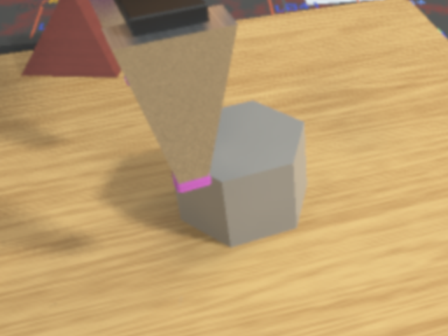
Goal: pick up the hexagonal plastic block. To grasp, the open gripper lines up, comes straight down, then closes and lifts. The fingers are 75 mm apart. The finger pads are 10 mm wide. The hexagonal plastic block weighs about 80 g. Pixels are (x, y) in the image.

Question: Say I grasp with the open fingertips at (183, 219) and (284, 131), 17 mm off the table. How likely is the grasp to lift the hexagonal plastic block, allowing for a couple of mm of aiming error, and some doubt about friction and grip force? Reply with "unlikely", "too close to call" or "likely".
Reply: likely
